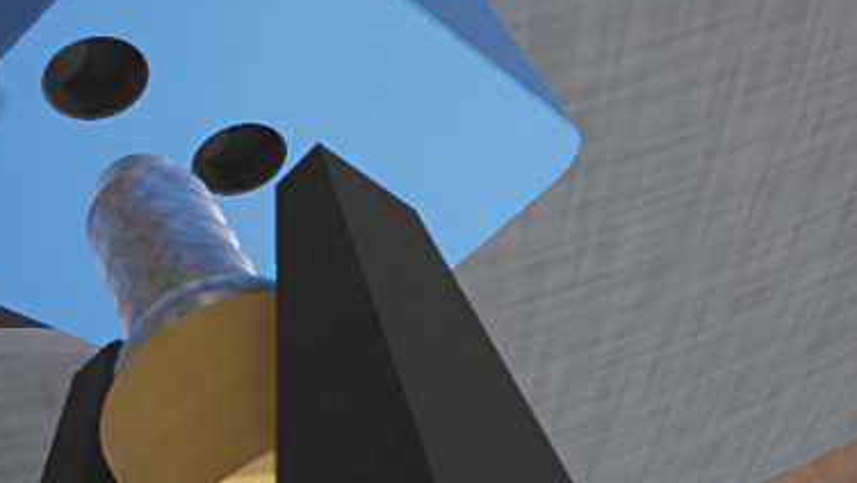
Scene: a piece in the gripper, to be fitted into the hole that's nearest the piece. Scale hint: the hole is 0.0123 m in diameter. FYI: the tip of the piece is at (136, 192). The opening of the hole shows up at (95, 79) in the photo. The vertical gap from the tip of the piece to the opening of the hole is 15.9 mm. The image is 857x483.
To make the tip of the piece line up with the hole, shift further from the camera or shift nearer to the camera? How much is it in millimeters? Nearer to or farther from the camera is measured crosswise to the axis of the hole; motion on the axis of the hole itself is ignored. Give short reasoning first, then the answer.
Tip at (136, 192), hole at (95, 79)
Gap along the axis ≈ 15.9 mm
Pushed straight in, it lands at (112, 102)
Its miss has a component of 26.6 px further from the camera
Scale that way ≈ 6.15 px/mm
Offset = 26.6 / 6.15 = 4.3 mm
Final answer: 4.3 mm nearer
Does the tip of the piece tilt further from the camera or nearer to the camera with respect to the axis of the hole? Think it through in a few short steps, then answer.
If it were straight, the piece would be seen about 46° from end-on
It's seen about 34° from end-on
Its back end leans 46 - 34 = 12° nearer to the camera, so its tip points further from the camera
Final answer: further
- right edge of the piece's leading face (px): (179, 179)
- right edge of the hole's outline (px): (144, 67)
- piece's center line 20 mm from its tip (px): (185, 293)
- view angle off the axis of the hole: 41°
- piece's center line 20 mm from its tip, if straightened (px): (173, 328)
